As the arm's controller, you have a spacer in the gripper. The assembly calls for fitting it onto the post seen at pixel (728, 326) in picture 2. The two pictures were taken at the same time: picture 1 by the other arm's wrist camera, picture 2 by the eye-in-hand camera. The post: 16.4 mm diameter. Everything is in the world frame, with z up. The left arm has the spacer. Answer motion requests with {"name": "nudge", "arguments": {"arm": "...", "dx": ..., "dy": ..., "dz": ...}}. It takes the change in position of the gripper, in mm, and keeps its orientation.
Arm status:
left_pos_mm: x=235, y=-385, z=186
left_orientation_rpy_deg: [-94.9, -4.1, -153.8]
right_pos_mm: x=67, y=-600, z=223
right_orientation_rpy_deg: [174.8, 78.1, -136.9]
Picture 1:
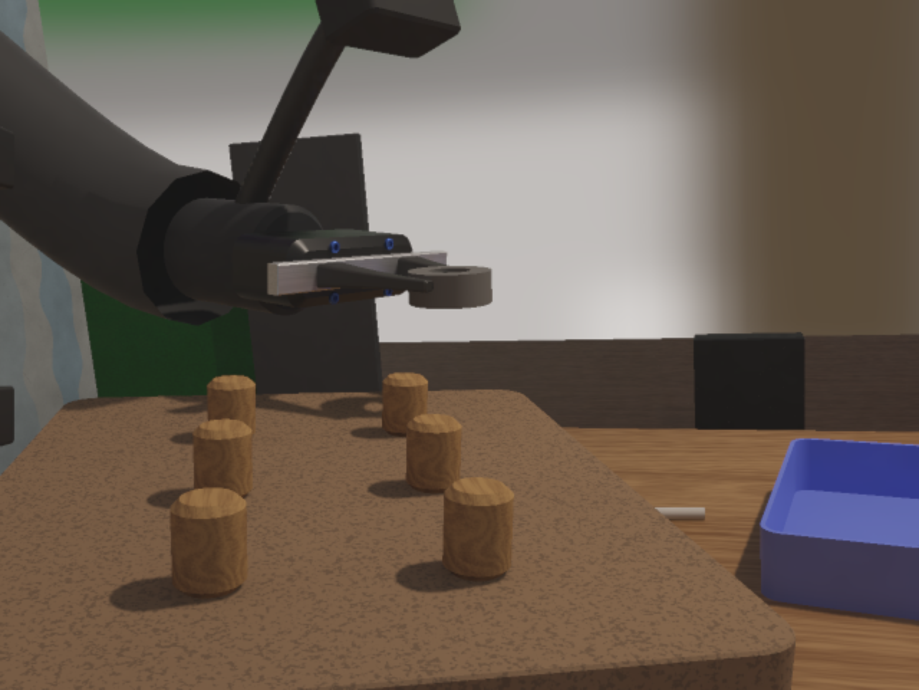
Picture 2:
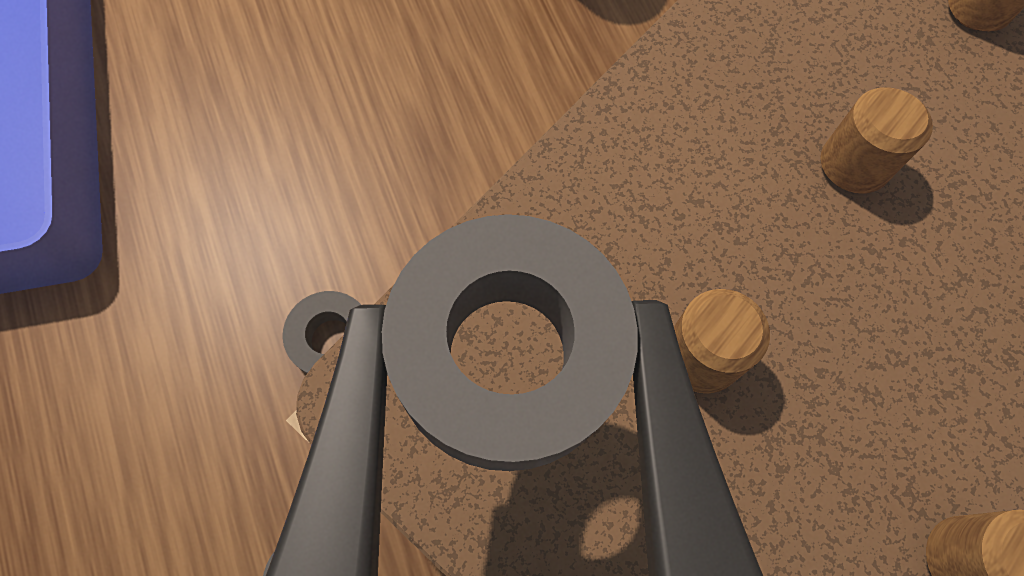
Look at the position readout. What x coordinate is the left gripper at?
235 mm

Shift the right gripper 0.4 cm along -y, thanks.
{"name": "nudge", "arguments": {"arm": "right", "dx": 0, "dy": -4, "dz": 0}}
